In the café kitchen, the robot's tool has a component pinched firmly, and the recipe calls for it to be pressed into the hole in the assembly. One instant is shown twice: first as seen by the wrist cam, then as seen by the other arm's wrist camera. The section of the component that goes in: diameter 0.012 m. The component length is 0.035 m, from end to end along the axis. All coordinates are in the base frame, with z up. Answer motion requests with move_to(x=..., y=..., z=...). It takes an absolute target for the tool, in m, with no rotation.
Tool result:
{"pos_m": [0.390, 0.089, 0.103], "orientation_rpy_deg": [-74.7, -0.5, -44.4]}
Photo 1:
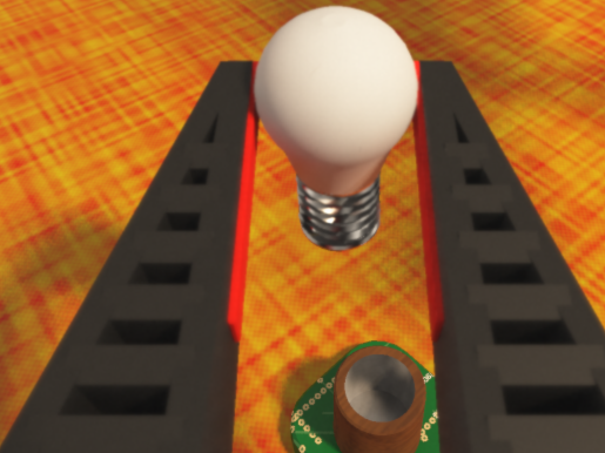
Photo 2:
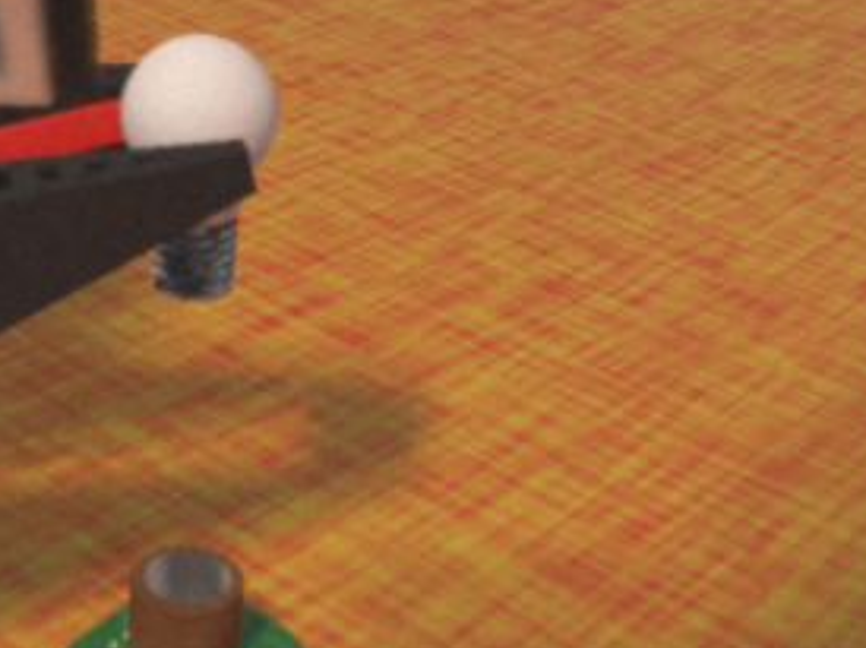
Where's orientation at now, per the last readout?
[-74.7, -0.5, -44.4]
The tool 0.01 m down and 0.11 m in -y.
move_to(x=0.390, y=-0.021, z=0.093)
